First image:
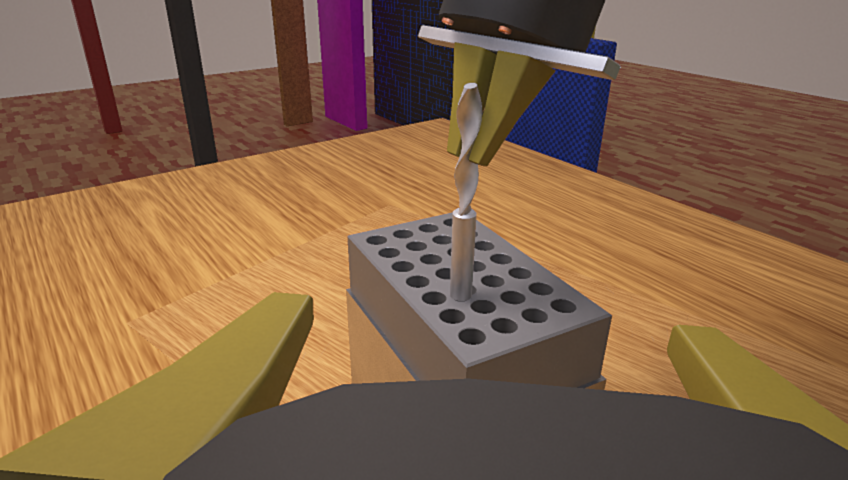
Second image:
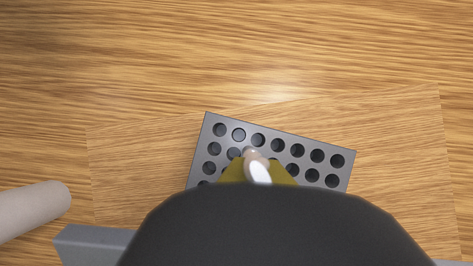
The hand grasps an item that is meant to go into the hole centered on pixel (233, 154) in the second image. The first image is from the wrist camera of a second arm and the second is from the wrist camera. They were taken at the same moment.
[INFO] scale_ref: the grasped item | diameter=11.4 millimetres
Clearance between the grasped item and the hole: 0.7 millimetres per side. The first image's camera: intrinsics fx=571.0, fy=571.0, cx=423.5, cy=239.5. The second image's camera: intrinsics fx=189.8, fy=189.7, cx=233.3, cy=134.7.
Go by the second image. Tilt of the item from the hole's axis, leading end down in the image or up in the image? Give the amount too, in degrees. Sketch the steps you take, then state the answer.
Leading end at (248, 151)
50 mm back along its center line: (251, 157)
If it were straight, that would be at (251, 157)
The difference has a component of 0.0 px up in the image
At about 1.58 px/mm, that's 0.0 / 1.58 = 0.0 mm
Its rear end leans asin(0.0 / 50) = 0° that way
So: 0 deg

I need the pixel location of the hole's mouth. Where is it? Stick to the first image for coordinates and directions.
(483, 306)

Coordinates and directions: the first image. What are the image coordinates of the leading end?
(460, 296)

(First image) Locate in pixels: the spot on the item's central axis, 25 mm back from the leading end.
(462, 254)

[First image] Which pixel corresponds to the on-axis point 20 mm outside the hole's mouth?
(485, 271)

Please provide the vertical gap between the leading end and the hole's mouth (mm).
0.1

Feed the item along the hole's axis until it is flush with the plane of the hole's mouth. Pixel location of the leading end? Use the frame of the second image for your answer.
(248, 151)

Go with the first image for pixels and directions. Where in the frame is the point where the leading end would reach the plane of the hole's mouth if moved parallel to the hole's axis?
(460, 297)
